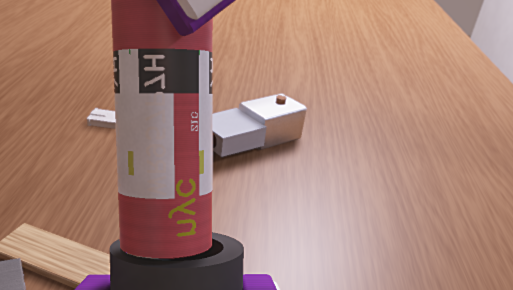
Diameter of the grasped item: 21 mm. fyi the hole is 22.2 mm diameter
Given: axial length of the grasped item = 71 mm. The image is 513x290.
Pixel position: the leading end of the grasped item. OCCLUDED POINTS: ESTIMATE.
(166, 245)

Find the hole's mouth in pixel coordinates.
(177, 246)

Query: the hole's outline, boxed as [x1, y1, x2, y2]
[130, 234, 223, 260]

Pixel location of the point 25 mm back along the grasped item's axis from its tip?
(164, 136)

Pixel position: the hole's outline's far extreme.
(176, 234)

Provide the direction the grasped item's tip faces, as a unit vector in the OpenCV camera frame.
[0.00, 0.98, 0.22]

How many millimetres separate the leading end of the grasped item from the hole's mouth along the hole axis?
1 mm

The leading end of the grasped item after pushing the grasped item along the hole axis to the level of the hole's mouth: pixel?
(166, 251)

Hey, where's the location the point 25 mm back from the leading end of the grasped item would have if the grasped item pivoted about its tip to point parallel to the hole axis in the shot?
(166, 136)

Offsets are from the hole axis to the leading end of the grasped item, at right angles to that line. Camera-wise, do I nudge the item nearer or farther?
farther

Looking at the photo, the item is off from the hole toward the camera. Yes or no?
Yes

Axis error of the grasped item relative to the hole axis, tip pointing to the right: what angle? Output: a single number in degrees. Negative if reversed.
1

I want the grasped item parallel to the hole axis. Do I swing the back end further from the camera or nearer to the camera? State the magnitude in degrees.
0°

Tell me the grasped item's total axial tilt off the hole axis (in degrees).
1
